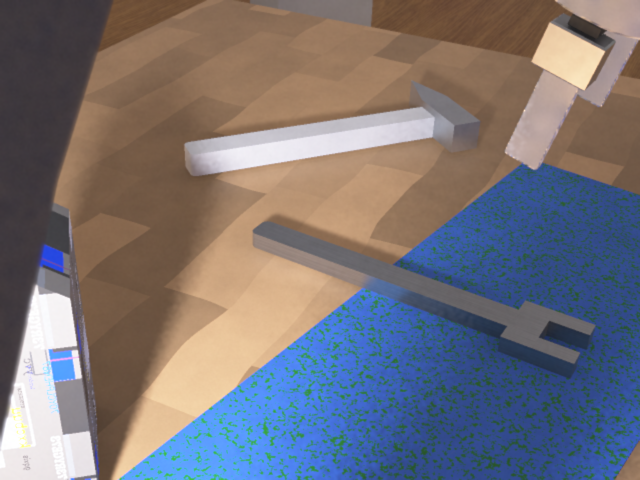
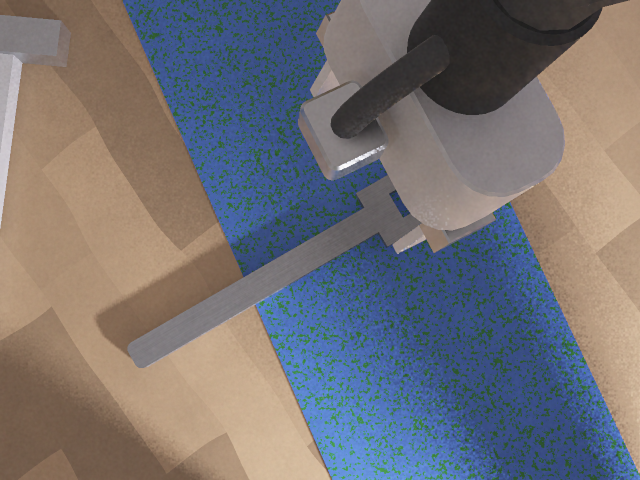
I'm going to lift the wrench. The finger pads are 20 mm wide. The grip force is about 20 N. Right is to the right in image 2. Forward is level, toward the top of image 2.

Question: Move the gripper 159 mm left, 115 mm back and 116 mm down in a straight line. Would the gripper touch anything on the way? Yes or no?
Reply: No
